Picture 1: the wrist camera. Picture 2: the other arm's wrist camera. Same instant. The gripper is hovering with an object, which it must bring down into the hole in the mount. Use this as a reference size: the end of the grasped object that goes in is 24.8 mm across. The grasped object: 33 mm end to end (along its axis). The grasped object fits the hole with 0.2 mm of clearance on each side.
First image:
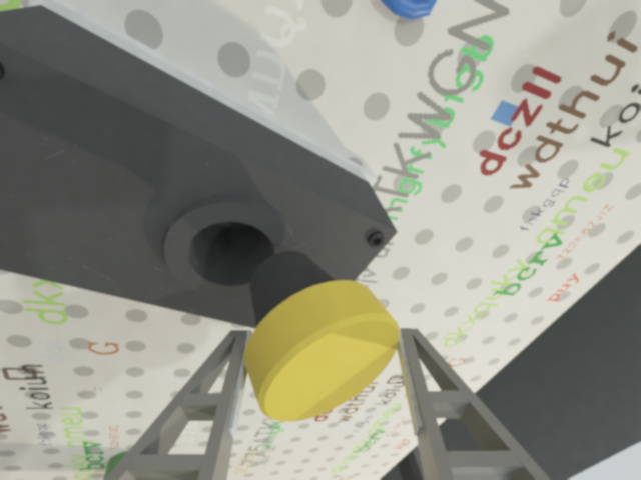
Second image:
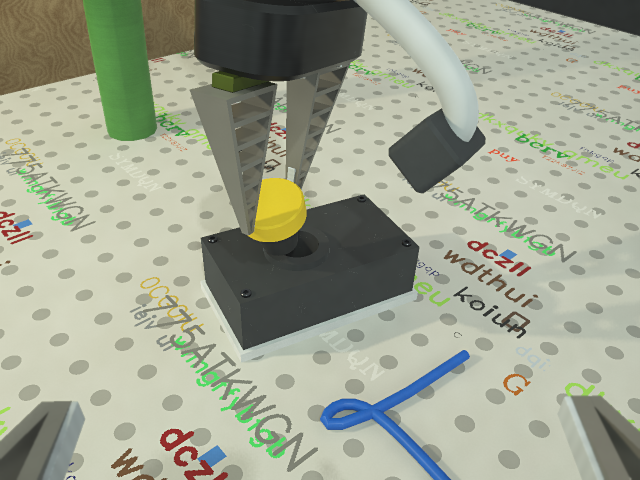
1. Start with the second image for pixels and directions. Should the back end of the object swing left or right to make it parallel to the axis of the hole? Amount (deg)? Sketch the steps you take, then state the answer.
Leading end at [280, 241]
30 mm back along its center line: [270, 204]
If it were straight, that would be at [279, 195]
The difference has a component of 9.2 px left
At about 1.97 px/mm, that's 9.2 / 1.97 = 4.7 mm
Its back end leans asin(4.7 / 30) = 9° that way, so its leading end points right
So: Right, 9°
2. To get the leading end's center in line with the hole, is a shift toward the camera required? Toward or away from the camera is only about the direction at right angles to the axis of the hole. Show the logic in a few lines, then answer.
The second image: leading end at [280, 241], hole at [296, 243]
The first image: leading end at [282, 277], hole at [232, 256]
Let g be the gap along the axis, d the offset away from the second image's camera, and s the offset to the right in the second image
s ≈ -9.1 mm
In the second image it looks 1.0 mm out along the axis: 0.79 g + 0.61 d + 0.01 s = 1.0
In the first image it looks 14.1 mm across the axis (right is positive): -0.73 d - 0.69 s = 14.1
Solving: g = 9.7 mm, d = -10.7 mm
So: No
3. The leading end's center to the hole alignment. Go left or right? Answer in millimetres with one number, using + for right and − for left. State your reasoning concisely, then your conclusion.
Leading end at [280, 241], hole at [296, 243]
Gap along the axis ≈ 9.7 mm
Pushed straight in, it lands at [280, 255]
Its miss has a component of 16.2 px left
Scale that way ≈ 1.79 px/mm
Offset = 16.2 / 1.79 = 9.1 mm
So: 9.1
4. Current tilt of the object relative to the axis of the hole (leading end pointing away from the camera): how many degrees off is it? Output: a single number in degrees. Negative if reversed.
14
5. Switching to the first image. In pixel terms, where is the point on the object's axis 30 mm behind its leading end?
[331, 364]
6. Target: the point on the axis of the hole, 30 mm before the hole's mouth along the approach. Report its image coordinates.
[227, 341]
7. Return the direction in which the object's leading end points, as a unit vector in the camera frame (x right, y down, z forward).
[-0.45, -0.57, 0.69]
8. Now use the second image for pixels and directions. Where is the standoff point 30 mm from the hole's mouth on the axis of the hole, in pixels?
[297, 199]
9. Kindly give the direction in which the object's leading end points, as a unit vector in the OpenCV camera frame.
[0.11, 0.62, 0.78]
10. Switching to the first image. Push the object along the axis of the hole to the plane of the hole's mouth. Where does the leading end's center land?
[280, 255]
